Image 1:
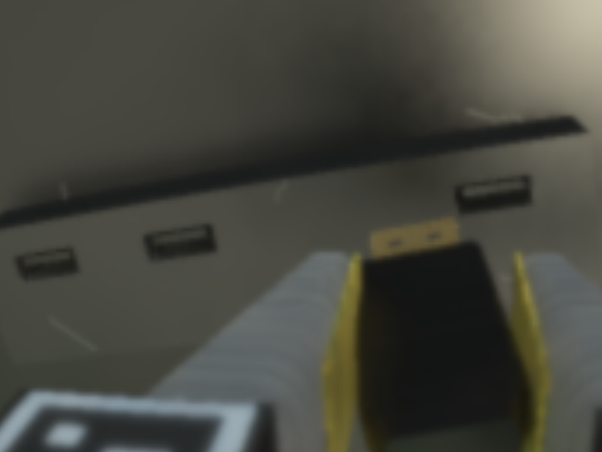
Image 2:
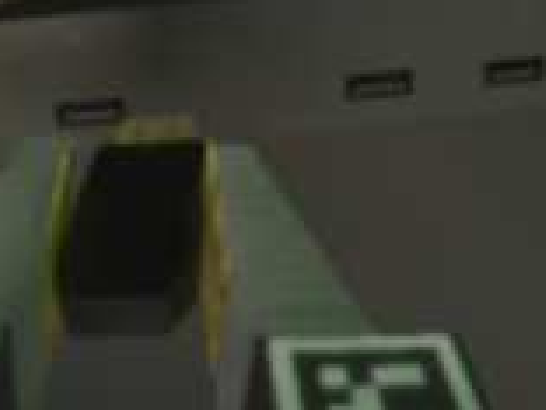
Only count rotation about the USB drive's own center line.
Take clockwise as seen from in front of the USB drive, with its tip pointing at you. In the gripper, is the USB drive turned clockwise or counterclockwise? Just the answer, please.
clockwise
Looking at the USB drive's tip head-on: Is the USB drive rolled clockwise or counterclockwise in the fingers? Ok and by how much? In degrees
clockwise, 9°
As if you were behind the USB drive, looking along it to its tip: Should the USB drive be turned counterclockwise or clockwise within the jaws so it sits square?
clockwise
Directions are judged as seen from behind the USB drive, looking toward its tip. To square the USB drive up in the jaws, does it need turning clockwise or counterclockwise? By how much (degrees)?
clockwise, 9°
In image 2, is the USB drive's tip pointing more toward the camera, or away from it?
away
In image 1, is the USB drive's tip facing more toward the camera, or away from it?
away
